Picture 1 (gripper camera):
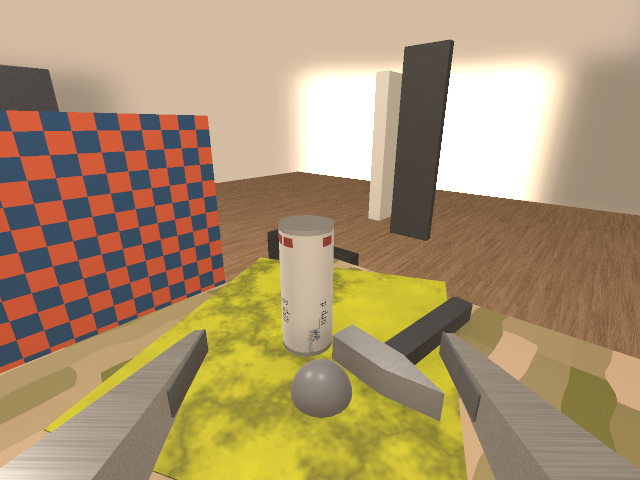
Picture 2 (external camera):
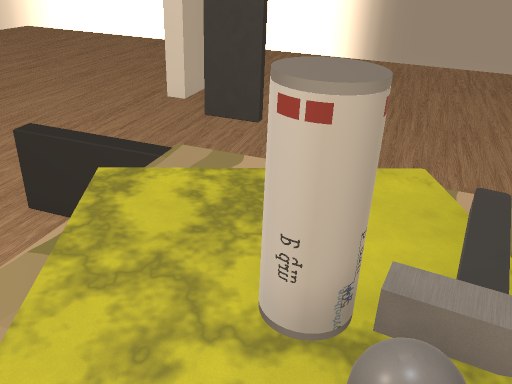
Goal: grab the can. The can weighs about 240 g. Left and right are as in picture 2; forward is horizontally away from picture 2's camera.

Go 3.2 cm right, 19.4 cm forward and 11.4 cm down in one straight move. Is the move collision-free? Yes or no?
No
